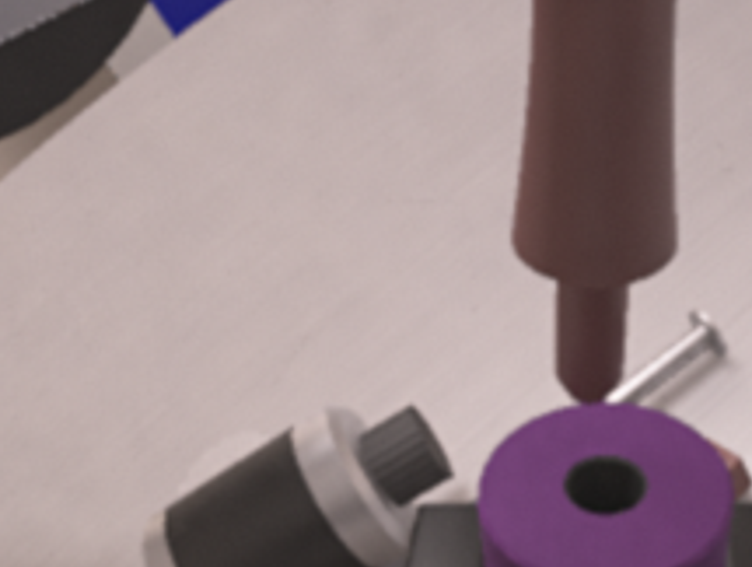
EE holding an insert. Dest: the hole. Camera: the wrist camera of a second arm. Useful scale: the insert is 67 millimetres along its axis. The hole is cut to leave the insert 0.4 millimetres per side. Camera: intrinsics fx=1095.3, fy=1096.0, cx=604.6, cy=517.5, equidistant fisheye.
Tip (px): (588, 390)
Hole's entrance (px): (605, 484)
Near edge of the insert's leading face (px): (588, 405)
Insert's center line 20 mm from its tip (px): (597, 164)
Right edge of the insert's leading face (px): (610, 390)
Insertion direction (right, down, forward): [0.00, 0.67, 0.74]
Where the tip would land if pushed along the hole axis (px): (589, 444)
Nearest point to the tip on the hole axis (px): (606, 429)
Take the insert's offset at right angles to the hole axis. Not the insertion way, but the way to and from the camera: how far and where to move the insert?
4.4 mm closer to the camera
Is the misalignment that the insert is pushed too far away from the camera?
Yes
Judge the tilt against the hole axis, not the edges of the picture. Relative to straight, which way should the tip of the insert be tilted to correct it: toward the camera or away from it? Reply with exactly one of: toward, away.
toward
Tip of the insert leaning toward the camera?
No
